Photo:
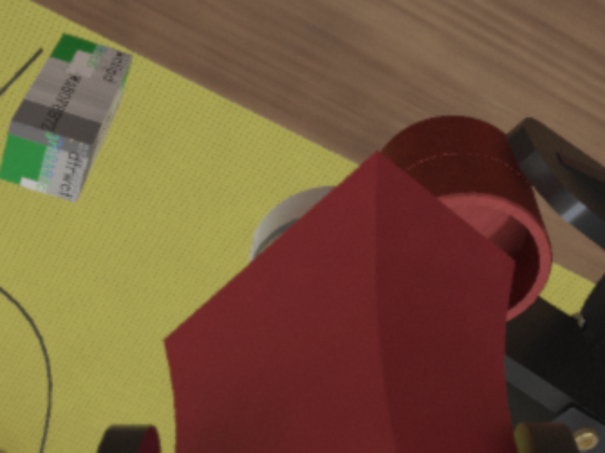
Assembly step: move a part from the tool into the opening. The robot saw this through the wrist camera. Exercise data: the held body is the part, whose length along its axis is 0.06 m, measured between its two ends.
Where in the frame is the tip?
(334, 251)
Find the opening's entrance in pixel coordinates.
(465, 266)
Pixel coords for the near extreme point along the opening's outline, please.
(460, 205)
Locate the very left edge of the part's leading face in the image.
(256, 258)
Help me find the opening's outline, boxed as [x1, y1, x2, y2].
[390, 205, 540, 323]
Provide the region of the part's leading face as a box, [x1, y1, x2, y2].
[255, 185, 412, 311]
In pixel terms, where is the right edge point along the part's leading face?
(412, 243)
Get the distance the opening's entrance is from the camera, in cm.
16.6 cm
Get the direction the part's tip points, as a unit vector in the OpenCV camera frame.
[0.01, -0.43, 0.90]
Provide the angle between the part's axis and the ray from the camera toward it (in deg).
39°
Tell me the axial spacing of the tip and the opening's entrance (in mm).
15 mm
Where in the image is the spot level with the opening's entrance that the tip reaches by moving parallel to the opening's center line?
(333, 191)
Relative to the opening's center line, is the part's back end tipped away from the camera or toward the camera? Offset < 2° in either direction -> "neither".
neither
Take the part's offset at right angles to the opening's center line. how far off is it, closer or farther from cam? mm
closer, 17 mm
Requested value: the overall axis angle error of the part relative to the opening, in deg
0°
